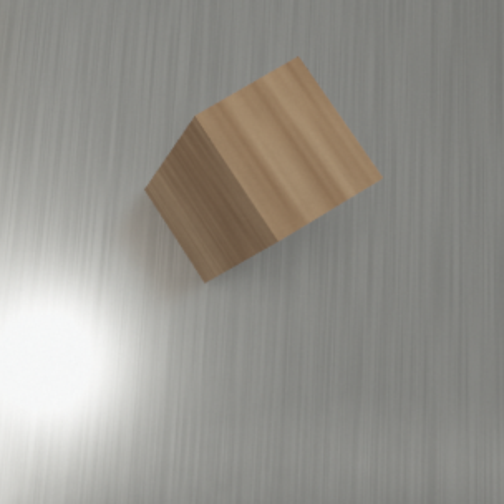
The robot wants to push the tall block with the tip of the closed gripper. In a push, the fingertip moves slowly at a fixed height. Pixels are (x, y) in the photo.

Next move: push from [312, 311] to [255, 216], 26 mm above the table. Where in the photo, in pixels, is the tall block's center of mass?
[245, 184]

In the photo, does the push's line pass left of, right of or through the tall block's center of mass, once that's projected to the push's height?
Through it

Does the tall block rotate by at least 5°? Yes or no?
No
